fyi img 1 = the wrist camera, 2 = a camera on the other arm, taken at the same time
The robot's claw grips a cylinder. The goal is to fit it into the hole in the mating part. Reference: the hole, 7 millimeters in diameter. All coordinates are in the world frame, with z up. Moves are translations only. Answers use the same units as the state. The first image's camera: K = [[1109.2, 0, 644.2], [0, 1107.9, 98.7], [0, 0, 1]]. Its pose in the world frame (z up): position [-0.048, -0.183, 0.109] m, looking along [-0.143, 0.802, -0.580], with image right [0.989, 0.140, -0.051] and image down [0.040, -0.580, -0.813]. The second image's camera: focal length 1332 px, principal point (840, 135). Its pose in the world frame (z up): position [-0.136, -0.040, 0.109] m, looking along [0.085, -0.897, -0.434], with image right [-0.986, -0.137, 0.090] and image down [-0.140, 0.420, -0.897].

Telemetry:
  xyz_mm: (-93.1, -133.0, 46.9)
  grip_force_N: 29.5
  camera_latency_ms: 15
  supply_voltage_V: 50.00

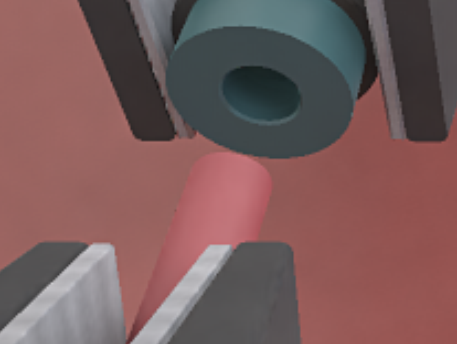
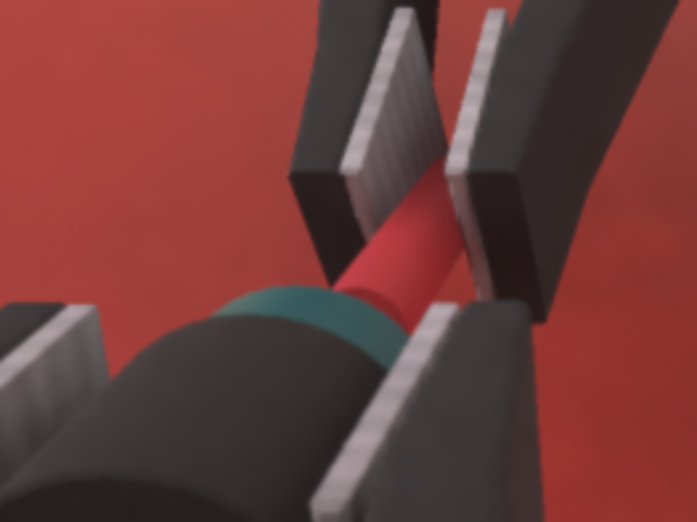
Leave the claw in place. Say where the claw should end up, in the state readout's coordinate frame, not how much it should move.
(-93.1, -133.0, 46.9)
